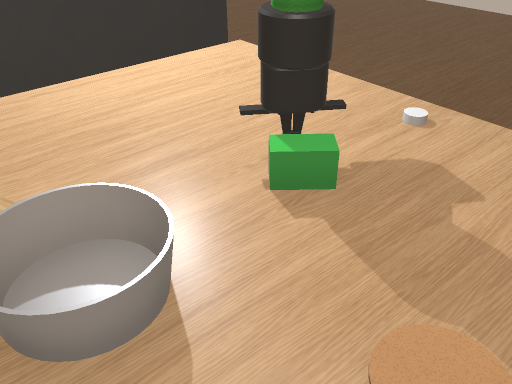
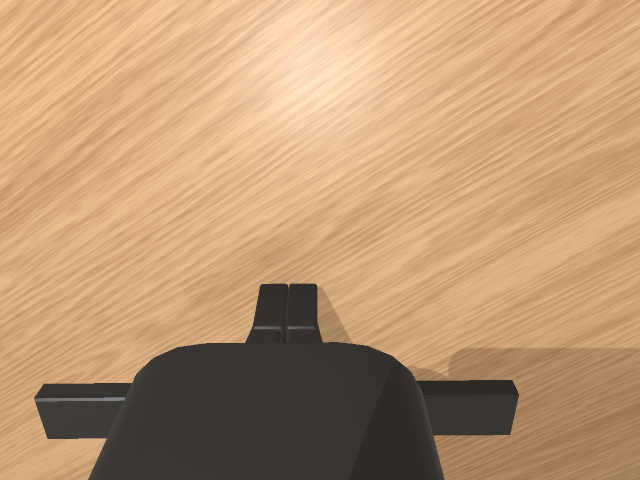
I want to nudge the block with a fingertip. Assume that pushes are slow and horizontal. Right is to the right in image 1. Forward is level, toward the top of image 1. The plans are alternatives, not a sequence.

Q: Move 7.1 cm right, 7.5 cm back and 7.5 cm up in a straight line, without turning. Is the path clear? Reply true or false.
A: false

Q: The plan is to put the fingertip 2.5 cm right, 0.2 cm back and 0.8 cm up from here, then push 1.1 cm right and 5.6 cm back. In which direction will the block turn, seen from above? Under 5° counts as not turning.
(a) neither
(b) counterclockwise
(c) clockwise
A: c

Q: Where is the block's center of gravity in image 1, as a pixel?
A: (302, 161)

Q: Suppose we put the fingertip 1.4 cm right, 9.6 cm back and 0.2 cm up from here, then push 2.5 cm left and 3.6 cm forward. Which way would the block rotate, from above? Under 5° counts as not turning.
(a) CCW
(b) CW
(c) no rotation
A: b

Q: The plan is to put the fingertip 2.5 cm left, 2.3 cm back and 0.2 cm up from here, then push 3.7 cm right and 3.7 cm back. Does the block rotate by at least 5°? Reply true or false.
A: true

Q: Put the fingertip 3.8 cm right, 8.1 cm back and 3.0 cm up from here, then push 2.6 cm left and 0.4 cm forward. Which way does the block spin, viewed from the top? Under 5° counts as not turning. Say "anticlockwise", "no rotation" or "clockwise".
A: no rotation

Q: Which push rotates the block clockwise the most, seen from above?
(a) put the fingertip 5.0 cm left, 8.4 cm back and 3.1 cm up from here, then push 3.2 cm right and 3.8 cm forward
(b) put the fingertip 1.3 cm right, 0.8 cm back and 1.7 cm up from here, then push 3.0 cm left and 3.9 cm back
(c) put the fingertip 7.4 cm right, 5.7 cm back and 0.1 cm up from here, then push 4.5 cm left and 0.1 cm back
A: (a)
